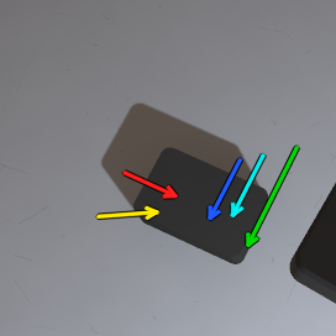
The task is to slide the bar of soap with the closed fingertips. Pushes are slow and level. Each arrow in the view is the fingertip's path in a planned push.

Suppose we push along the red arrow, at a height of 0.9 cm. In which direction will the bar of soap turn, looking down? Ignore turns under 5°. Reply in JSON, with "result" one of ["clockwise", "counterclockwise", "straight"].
{"result": "straight"}
